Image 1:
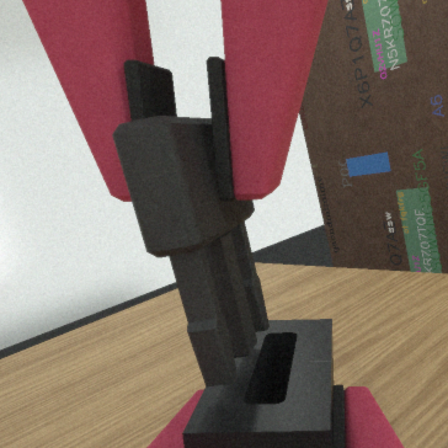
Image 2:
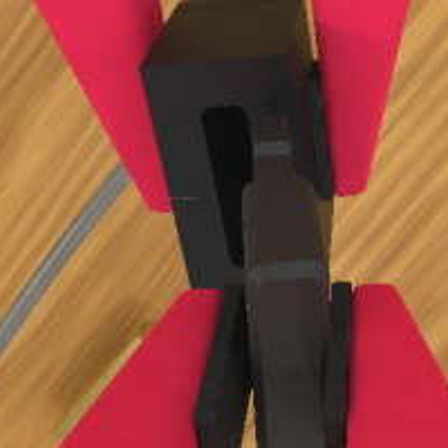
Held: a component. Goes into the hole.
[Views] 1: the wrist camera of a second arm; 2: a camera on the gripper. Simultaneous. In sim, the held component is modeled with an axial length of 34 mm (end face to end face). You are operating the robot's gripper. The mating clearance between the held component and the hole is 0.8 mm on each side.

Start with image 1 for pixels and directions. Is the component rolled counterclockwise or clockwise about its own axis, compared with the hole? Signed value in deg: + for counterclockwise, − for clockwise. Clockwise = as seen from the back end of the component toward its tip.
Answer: -6
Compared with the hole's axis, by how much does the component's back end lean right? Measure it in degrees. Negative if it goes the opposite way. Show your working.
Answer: Tip at (241, 352)
30 mm back along its center line: (190, 154)
If it were straight, that would be at (224, 150)
The difference has a component of 34.8 px left
At about 7.54 px/mm, that's 34.8 / 7.54 = 4.6 mm
Its back end leans asin(4.6 / 30) = 9° that way, so its tip points right
Answer: -9
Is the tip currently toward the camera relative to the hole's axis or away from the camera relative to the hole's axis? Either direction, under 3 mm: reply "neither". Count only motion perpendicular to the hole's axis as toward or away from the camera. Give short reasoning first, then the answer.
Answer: Image 1: tip at (241, 352), hole at (274, 363)
Image 2: tip at (271, 188), hole at (238, 190)
Let g be the gap along the axis, d the offset away from image 1's camera, and s the offset to the right in image 1
s ≈ -4.8 mm
In image 1 it looks 2.0 mm out along the axis: 0.89 g + 0.45 d + 0.02 s = 2.0
In image 2 it looks 3.9 mm across the axis (right is positive): 0.54 d - 0.84 s = 3.9
Solving: g = 2.5 mm, d = -0.2 mm
Answer: neither
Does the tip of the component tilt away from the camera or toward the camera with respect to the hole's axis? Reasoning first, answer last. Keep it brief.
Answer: If it were straight, the component would be seen about 65° from end-on
It's seen about 68° from end-on
Its back end leans 68 - 65 = 3° away from the camera, so its tip points toward the camera
Answer: toward
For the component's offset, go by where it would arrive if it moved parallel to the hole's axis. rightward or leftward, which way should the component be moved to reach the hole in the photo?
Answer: rightward
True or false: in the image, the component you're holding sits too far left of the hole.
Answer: True
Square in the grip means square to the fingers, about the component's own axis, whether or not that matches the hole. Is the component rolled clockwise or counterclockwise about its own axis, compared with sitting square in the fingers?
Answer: clockwise
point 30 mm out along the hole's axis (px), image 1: (261, 168)
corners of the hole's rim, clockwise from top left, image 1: (266, 332), (297, 332), (284, 403), (241, 404)
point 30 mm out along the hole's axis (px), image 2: (194, 354)
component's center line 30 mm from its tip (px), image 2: (289, 356)
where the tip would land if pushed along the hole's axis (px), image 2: (273, 178)
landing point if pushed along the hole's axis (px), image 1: (242, 367)
